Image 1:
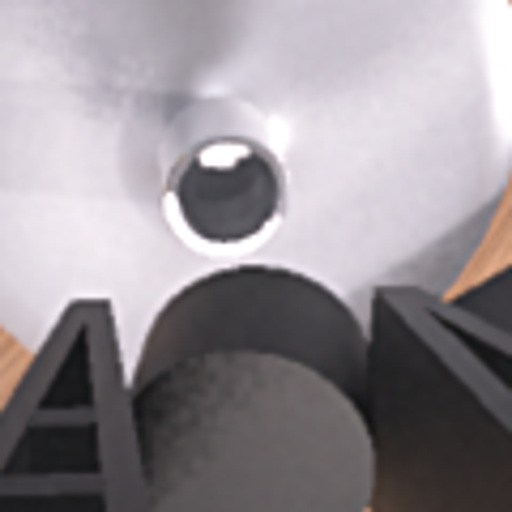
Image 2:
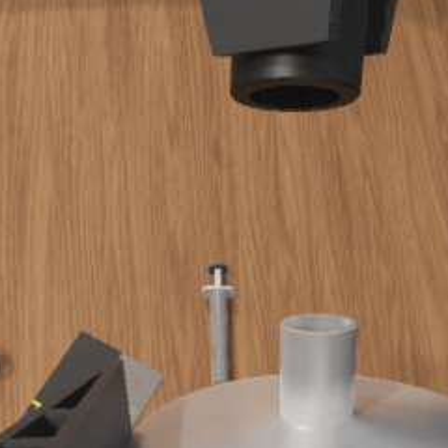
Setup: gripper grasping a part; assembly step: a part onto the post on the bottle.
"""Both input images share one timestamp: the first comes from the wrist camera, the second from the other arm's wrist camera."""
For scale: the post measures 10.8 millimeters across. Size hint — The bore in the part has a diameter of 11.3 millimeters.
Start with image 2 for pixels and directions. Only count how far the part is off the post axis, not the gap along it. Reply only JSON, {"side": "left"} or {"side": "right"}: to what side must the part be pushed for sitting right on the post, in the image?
{"side": "right"}

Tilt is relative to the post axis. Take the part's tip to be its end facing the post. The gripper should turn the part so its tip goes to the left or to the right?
So the tip goes to the right.

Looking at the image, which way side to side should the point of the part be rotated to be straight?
Right

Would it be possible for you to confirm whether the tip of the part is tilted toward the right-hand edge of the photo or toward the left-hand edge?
It is tilted toward the left-hand edge.

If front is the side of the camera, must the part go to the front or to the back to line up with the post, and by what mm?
To the front, 1.4 mm.

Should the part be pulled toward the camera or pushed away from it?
pulled

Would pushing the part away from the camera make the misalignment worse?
Yes

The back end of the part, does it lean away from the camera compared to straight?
Yes

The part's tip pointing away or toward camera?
toward

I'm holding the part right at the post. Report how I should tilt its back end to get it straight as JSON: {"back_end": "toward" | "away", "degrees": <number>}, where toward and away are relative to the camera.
{"back_end": "toward", "degrees": 8}
